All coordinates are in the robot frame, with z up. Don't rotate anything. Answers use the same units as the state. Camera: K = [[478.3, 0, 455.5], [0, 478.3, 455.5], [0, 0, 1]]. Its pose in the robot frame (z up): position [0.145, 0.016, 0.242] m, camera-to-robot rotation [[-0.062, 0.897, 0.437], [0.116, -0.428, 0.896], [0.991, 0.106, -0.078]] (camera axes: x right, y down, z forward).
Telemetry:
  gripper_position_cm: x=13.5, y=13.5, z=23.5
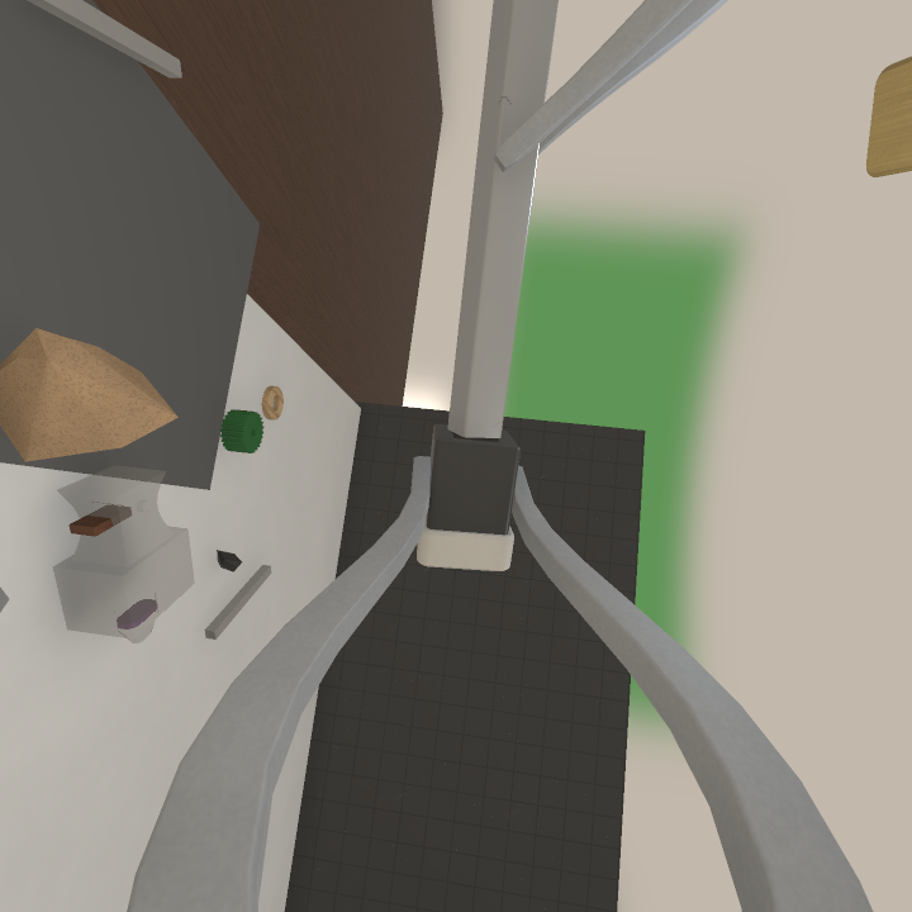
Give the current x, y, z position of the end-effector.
x=13.5, y=13.5, z=23.5
